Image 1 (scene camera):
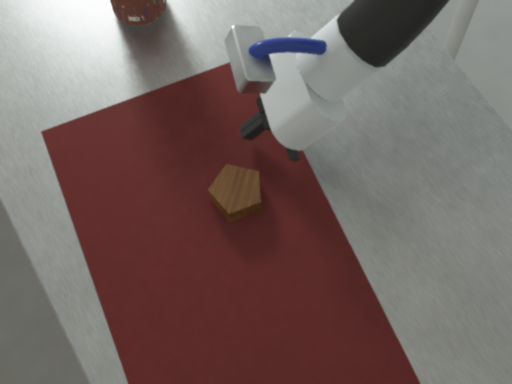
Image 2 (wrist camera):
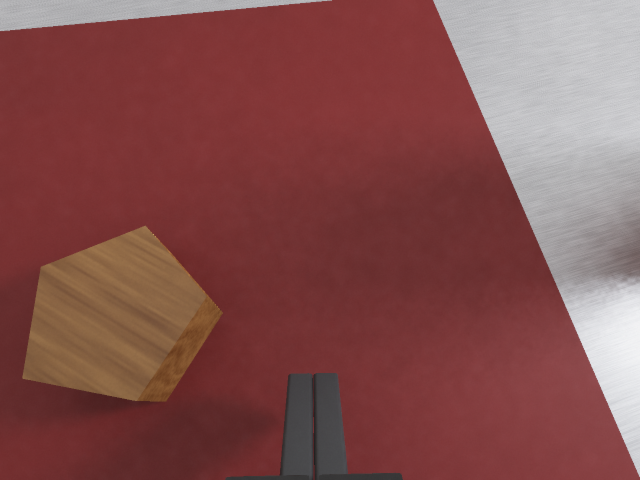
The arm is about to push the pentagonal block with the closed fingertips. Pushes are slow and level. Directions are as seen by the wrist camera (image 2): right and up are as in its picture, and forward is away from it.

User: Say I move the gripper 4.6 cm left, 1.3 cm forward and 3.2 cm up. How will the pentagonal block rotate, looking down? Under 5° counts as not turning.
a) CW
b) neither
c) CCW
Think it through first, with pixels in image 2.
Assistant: The push goes from (313, 390) to (185, 284).
In image 2, it goes mostly left.
The center of mass is at (128, 316). Projected to the push's height, it's at (124, 315).
The push's line passes above the center of mass.
Pushing left, above the center of mass, turns it counterclockwise.
Answer: c

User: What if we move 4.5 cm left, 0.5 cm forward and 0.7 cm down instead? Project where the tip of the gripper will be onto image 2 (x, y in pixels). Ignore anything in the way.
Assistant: (177, 404)
